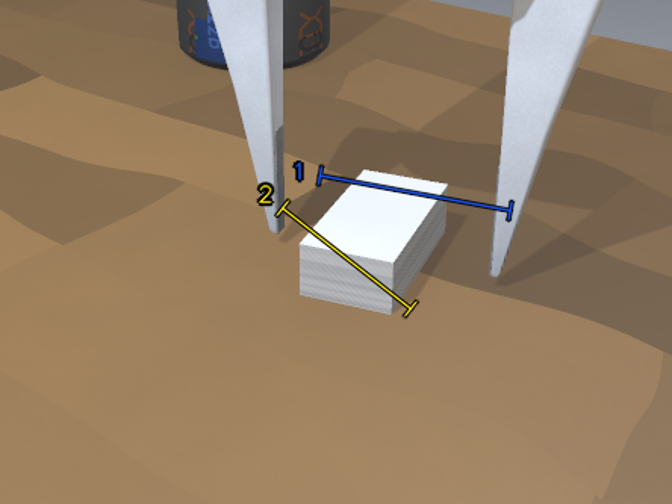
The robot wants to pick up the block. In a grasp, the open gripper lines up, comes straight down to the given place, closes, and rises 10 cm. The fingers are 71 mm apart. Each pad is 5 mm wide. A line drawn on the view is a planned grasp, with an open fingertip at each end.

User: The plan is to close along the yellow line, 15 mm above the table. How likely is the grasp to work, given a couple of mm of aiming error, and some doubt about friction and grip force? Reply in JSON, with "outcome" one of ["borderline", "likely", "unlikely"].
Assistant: {"outcome": "unlikely"}
